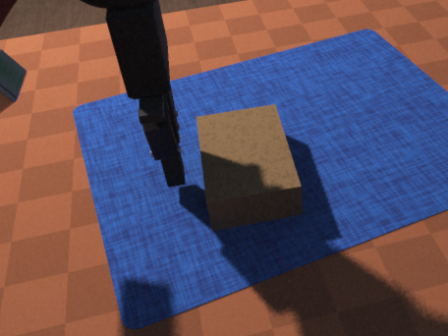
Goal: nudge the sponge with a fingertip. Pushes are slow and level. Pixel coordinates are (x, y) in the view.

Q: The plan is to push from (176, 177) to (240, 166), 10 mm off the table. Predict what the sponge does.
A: It slides along with almost no turn.
